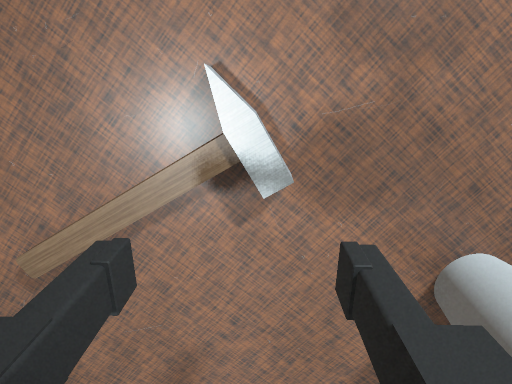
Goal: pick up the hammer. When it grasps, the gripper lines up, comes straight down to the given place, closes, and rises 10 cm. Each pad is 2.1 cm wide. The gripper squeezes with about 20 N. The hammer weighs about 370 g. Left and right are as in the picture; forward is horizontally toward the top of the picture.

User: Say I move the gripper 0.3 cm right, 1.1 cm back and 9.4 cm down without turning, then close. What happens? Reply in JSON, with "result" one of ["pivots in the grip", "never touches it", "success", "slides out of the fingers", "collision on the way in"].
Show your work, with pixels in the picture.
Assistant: Open fingertips: [191, 205] and [308, 206]
Their height above the table: 1.3 cm
Way in: a finger hits the hammer at [180, 192].
Answer: {"result": "collision on the way in"}
